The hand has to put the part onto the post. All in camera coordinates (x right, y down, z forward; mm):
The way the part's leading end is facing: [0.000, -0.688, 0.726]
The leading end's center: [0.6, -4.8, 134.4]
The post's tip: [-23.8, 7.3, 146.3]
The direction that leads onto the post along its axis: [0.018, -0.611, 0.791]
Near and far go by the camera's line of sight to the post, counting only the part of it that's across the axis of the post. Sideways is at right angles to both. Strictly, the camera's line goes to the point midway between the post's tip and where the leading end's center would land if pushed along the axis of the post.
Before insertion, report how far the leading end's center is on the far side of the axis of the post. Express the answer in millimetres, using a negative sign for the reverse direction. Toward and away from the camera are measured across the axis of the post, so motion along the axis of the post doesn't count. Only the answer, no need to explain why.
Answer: -20.4
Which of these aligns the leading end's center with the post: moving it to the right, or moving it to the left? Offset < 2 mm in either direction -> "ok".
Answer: Left
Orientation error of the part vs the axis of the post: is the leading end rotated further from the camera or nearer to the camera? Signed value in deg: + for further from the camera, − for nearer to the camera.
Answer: -6
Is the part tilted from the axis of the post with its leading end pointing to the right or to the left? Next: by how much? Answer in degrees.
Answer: Left, 2°
